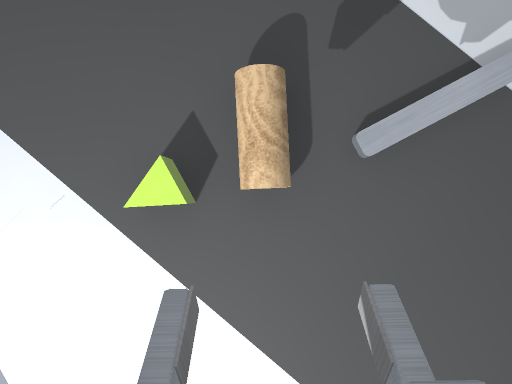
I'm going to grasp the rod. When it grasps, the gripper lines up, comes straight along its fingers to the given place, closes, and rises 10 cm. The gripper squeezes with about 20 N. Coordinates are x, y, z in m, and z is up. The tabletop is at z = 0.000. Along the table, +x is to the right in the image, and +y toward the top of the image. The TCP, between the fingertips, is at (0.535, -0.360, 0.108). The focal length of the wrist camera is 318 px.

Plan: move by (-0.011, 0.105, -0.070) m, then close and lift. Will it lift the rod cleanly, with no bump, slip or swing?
No.
